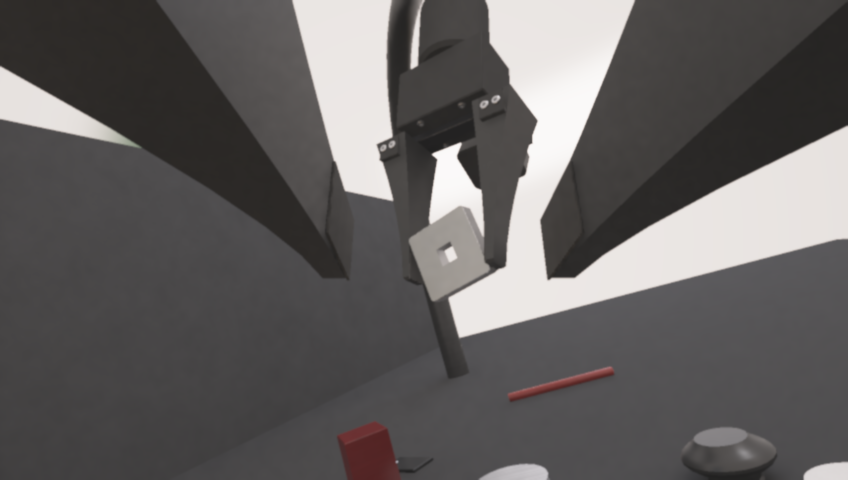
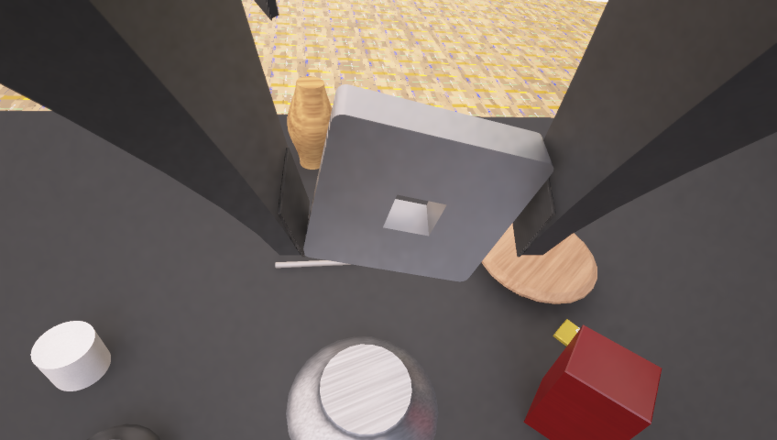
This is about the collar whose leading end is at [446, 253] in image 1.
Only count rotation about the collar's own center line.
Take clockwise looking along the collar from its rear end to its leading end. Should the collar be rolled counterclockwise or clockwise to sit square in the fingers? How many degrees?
counterclockwise, 16°
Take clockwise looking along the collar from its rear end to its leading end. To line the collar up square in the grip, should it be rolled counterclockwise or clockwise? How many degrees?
counterclockwise, 16°
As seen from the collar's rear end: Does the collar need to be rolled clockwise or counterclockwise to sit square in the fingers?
counterclockwise
